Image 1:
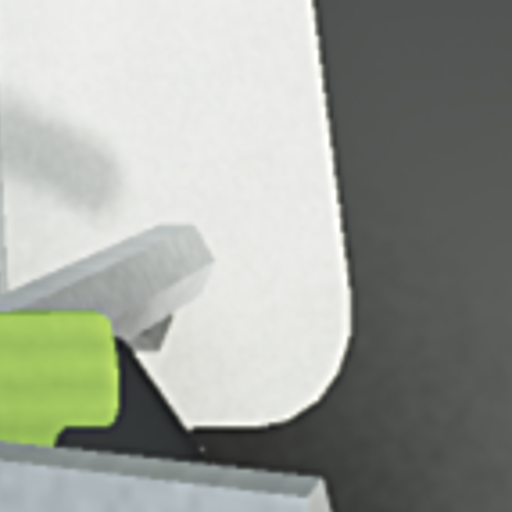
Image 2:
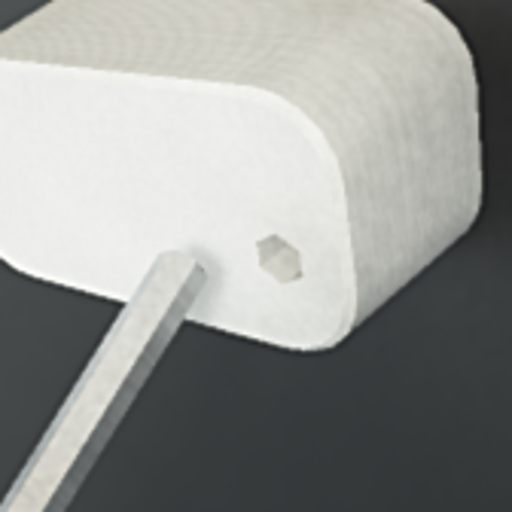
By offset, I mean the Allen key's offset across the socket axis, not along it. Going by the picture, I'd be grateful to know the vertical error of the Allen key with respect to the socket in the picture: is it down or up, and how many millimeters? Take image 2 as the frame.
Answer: Up, 5.9 mm
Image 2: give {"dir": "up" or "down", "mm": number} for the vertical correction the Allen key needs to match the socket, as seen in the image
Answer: {"dir": "down", "mm": 5.9}
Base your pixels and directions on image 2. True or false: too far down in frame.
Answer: False
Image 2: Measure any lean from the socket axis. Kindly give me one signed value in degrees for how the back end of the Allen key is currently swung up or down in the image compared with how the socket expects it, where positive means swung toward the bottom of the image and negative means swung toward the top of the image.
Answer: +19°
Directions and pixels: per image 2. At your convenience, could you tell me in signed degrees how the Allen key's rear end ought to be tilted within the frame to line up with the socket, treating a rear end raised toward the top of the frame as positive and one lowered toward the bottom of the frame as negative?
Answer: +19°
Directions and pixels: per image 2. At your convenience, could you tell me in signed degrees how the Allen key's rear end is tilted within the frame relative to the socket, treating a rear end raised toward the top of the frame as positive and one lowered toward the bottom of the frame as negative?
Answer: -19°
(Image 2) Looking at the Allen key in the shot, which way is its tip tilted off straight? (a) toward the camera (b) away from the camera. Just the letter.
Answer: a
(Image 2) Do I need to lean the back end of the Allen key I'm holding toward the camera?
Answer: Yes.
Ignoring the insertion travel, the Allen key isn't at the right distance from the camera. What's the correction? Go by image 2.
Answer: Bring it closer to the camera.
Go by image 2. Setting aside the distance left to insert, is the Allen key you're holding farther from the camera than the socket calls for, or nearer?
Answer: Farther
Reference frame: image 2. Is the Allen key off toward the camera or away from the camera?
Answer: away from the camera
